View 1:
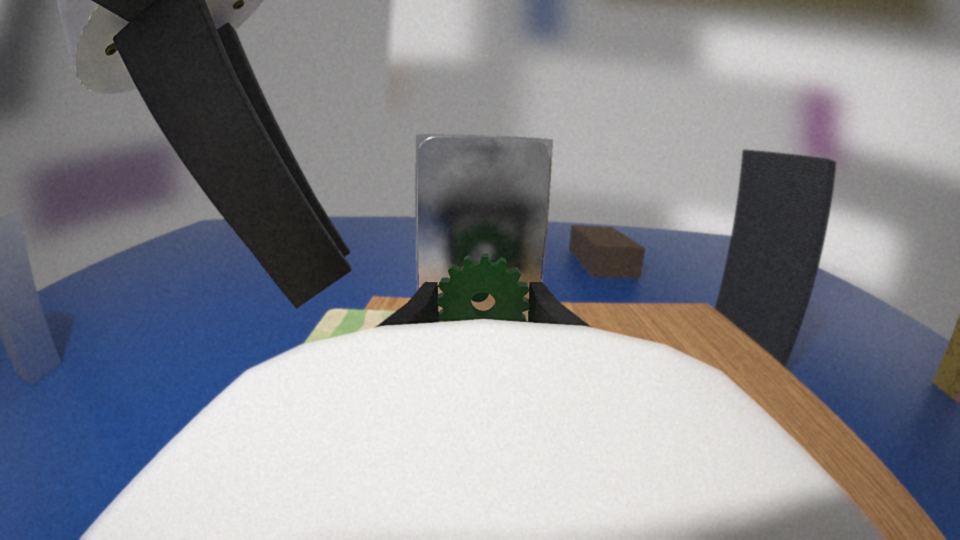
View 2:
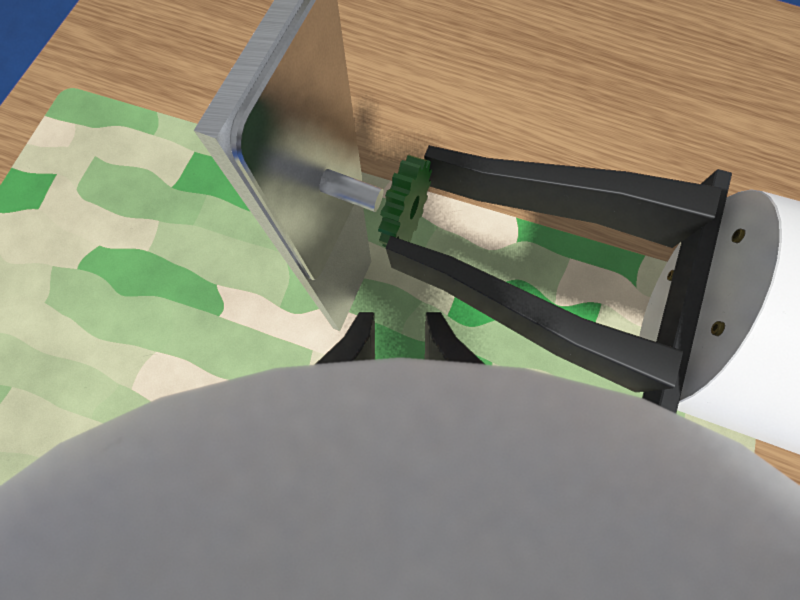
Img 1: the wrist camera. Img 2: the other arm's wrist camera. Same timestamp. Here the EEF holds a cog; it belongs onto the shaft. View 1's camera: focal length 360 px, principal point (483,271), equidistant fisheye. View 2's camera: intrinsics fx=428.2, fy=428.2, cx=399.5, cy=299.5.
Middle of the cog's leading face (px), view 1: (483,298)
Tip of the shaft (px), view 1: (478,291)
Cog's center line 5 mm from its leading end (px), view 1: (482,302)
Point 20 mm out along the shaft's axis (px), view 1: (476,311)
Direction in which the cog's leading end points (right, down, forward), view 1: [0.02, -0.23, 0.97]
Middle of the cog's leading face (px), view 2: (397,201)
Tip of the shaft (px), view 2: (378,200)
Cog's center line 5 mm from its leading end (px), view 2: (408,205)
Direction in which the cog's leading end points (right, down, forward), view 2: [-0.92, -0.35, 0.19]
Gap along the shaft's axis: 8 mm
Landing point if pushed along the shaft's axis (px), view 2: (381,195)
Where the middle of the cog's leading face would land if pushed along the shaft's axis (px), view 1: (483,292)

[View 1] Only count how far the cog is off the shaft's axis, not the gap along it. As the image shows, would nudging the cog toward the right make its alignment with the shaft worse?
Yes

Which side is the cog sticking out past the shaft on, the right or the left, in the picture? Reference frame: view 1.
right

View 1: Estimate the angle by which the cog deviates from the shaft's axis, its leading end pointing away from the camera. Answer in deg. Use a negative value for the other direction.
6

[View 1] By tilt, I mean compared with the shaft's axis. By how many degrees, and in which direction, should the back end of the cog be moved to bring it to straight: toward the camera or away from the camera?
6°, away from the camera

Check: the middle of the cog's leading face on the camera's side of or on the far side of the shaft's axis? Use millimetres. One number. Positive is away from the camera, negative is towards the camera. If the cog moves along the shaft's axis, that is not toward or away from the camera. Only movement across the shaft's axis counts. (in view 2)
1

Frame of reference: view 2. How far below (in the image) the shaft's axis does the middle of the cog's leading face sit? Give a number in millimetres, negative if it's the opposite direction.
-2

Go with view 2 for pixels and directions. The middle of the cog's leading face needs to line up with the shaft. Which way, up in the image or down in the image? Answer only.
Down
